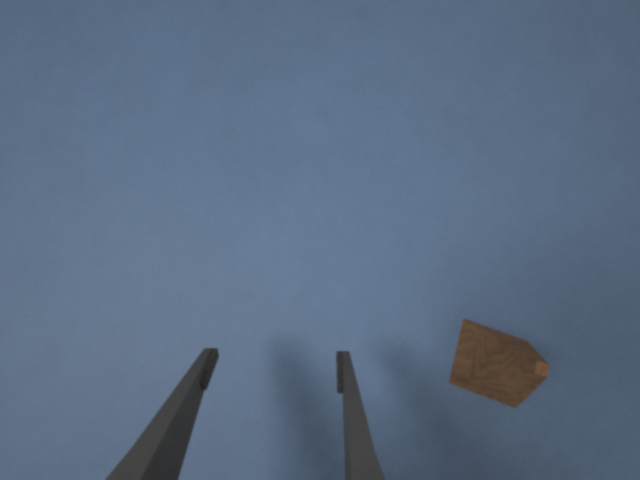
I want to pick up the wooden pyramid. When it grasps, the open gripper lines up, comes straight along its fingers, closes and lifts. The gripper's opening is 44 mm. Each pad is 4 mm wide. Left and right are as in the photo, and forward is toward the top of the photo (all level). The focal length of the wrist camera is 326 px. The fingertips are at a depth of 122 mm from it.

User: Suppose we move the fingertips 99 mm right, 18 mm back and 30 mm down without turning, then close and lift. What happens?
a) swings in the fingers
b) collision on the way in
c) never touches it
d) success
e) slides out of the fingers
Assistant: e

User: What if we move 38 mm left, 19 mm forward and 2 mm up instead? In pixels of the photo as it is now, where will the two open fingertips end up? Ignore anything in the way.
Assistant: (123, 300) and (236, 302)

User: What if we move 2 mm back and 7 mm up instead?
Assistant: (212, 359) and (337, 361)

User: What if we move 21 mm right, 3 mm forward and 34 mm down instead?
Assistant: (285, 342) and (377, 344)

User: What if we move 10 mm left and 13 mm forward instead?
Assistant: (194, 317) and (308, 319)

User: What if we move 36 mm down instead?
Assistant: (241, 348) and (333, 351)

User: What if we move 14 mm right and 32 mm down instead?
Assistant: (268, 349) and (362, 351)
